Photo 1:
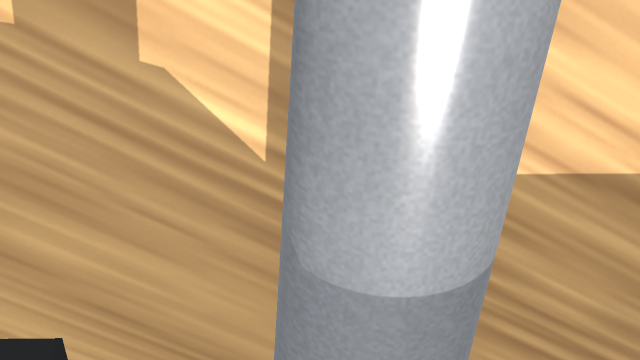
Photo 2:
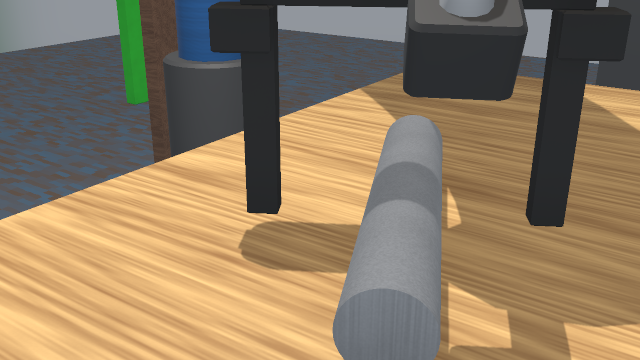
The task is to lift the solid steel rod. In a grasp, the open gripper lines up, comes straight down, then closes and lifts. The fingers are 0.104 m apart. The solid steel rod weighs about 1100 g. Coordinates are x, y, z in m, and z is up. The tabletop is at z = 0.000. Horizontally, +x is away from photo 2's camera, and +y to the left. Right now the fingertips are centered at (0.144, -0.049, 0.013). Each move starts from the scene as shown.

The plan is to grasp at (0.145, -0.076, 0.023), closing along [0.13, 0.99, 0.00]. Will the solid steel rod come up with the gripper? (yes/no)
no

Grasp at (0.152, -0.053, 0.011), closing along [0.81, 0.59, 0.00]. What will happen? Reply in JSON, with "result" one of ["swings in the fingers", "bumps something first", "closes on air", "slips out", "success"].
{"result": "slips out"}

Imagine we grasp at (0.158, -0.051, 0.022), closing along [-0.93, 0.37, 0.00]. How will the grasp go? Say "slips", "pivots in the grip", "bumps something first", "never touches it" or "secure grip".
bumps something first

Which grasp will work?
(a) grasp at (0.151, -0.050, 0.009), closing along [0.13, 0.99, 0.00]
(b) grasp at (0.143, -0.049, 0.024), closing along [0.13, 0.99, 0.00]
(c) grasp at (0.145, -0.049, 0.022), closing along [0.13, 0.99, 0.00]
(a)
